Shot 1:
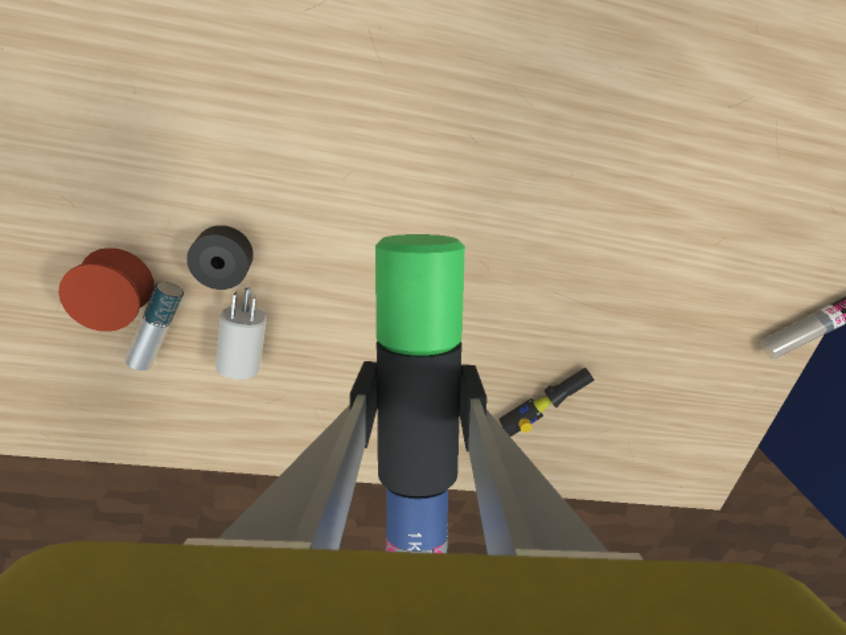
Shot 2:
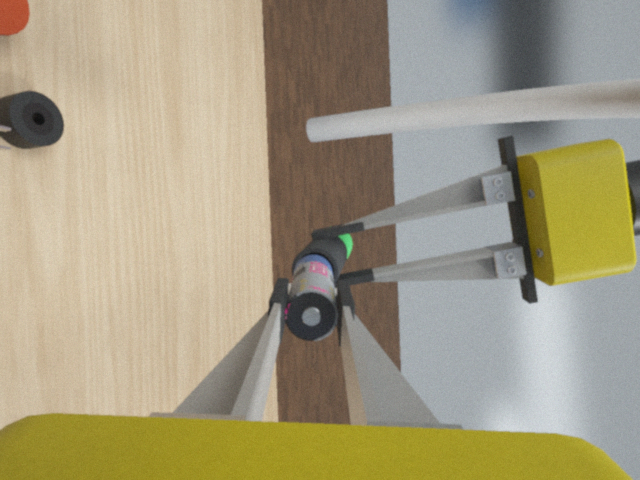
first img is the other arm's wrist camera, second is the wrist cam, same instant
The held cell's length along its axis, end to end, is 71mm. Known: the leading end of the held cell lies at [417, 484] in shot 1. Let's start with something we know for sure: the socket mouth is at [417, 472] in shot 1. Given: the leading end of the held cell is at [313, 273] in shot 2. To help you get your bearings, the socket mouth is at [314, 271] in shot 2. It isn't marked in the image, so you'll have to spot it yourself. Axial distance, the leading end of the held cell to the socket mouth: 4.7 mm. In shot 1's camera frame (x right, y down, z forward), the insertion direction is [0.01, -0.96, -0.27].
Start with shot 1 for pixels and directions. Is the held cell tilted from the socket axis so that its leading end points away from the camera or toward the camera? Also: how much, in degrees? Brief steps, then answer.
Leading end at [417, 484]
20 mm back along its center line: [416, 541]
If it were straight, that would be at [416, 534]
The difference has a component of 7.3 px toward the camera
At about 1.93 px/mm, that's 7.3 / 1.93 = 3.8 mm
Its rear end leans asin(3.8 / 20) = 11° that way, so its leading end points away from the camera
Answer: 11° away

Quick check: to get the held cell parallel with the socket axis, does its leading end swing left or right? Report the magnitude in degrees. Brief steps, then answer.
Leading end at [417, 484]
20 mm back along its center line: [416, 541]
If it were straight, that would be at [416, 534]
The difference has a component of 0.2 px left
At about 2.88 px/mm, that's 0.2 / 2.88 = 0.1 mm
Its rear end leans asin(0.1 / 20) = 0° that way
Answer: 0°
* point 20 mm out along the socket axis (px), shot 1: [417, 523]
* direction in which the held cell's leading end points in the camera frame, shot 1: [0.01, -1.00, -0.08]
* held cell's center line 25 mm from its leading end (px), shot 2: [312, 285]
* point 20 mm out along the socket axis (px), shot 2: [307, 281]
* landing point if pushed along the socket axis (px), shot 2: [314, 270]
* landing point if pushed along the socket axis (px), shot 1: [417, 472]

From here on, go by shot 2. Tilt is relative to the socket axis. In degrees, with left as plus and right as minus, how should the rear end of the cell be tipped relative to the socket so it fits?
+11°
